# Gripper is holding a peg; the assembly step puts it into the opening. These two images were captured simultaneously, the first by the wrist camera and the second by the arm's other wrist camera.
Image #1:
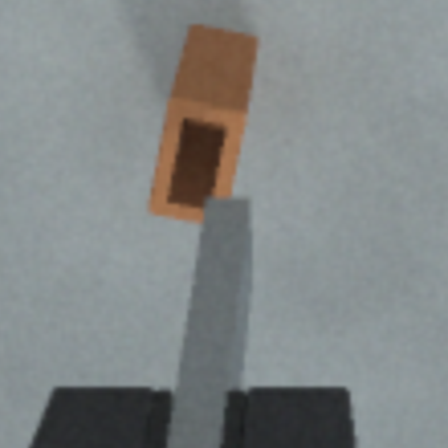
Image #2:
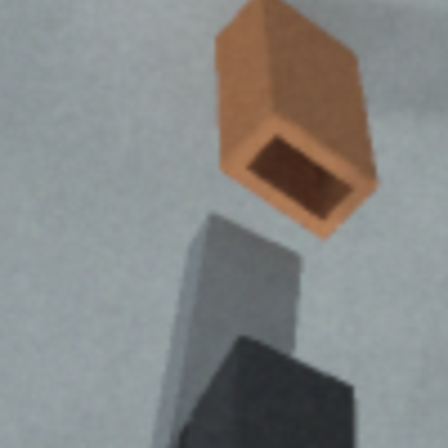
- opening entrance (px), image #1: [196, 164]
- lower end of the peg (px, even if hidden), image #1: [230, 235]
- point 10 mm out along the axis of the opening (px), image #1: [189, 197]
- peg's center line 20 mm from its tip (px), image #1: [217, 335]
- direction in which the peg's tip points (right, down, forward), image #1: [0.00, -0.43, 0.90]
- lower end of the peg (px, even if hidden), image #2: [246, 248]
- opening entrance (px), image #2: [300, 178]
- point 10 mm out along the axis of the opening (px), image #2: [305, 230]
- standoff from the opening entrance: 10.1 mm
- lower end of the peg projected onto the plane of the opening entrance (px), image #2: [242, 194]
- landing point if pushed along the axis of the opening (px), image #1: [235, 200]
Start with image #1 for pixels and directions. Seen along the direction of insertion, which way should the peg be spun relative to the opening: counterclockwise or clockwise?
It should be spun clockwise.
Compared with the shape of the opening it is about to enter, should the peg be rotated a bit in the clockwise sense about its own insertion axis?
Yes
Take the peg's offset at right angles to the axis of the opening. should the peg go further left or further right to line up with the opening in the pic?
further left
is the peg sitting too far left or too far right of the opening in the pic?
too far right
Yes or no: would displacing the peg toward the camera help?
Yes
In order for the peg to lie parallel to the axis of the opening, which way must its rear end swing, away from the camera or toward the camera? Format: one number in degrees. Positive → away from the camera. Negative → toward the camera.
-6.7
